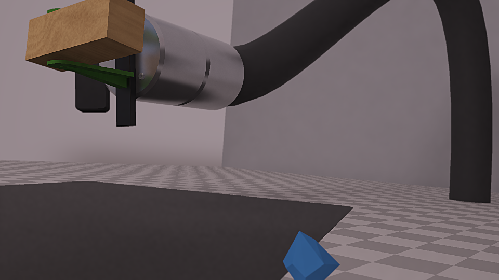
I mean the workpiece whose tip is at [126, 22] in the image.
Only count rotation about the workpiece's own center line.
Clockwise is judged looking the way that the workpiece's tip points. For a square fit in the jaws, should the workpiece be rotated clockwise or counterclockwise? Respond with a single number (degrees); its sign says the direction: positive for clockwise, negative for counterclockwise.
8
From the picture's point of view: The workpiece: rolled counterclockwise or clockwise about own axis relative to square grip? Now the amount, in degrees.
8° clockwise
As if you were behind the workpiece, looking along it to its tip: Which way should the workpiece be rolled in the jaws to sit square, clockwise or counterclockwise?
Clockwise
